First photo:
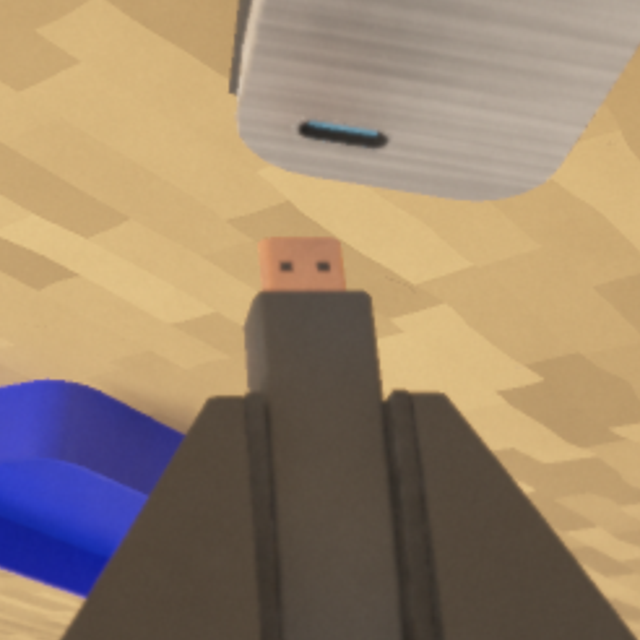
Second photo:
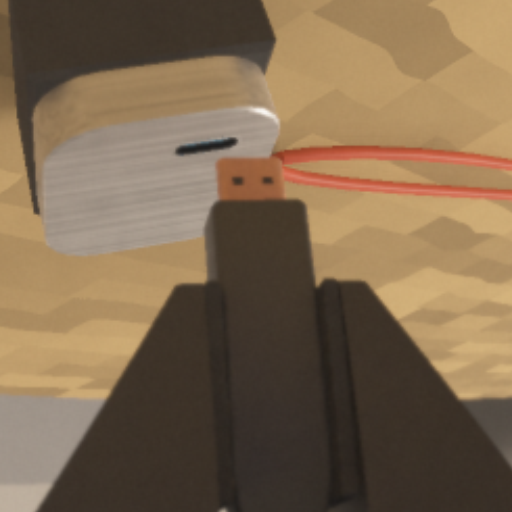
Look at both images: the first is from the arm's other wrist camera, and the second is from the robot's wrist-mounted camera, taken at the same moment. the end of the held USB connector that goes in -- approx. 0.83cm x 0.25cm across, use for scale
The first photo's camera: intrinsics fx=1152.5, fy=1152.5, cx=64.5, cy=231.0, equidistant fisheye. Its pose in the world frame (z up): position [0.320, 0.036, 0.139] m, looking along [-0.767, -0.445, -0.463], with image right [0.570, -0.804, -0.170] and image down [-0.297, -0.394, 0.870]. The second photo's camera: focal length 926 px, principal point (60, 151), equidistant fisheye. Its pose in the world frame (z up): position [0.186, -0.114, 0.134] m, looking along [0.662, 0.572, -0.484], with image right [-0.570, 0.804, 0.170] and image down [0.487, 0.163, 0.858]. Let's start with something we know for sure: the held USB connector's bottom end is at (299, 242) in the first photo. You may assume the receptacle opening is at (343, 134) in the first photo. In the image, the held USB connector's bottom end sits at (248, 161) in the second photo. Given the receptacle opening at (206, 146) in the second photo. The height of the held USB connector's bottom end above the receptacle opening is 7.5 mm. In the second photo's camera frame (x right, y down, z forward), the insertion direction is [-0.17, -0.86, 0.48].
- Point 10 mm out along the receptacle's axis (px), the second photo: (225, 212)
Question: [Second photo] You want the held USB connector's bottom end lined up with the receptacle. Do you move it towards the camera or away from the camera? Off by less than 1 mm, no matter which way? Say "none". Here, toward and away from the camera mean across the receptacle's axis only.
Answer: Away
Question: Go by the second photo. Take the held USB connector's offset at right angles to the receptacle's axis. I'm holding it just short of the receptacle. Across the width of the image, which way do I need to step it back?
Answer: To the left.
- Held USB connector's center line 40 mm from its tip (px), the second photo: (276, 491)
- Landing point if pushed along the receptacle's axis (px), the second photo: (232, 110)
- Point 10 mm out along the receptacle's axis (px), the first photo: (337, 226)
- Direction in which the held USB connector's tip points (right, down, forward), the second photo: [0.00, -0.88, 0.48]
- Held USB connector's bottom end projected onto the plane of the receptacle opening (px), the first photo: (304, 177)
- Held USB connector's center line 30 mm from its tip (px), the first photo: (326, 544)
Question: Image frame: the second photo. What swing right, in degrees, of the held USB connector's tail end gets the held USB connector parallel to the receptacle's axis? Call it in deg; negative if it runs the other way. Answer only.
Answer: 10
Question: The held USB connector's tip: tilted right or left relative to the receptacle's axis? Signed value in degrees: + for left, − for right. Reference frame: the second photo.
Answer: -10
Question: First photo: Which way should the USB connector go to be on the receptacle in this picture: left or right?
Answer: right
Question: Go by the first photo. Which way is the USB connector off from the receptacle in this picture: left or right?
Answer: left
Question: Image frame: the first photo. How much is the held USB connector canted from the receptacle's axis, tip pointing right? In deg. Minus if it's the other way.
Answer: -10
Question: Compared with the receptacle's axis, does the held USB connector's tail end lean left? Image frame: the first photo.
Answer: No
